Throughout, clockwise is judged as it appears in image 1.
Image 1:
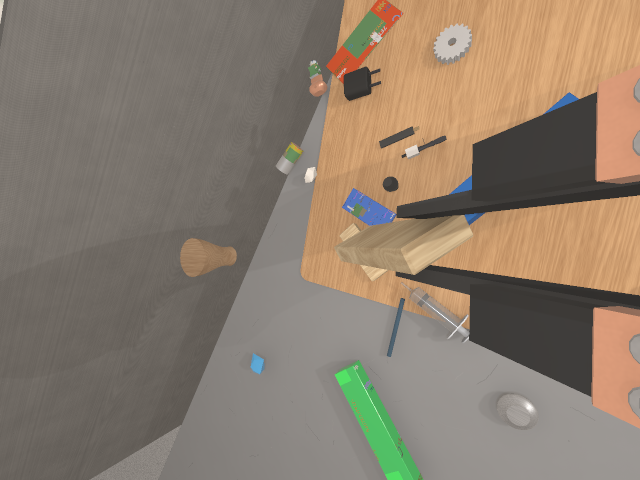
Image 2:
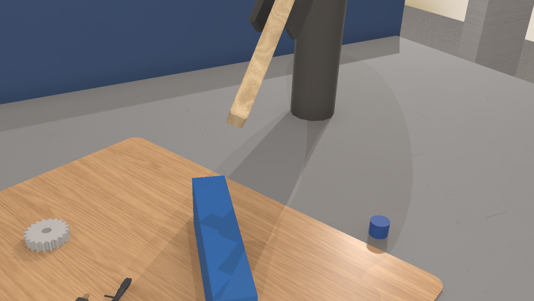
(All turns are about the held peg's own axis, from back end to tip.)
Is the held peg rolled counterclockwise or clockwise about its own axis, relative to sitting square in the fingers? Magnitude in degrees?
Counterclockwise, 30 degrees
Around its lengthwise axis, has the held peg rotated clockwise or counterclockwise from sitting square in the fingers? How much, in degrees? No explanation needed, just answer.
Counterclockwise, 30 degrees
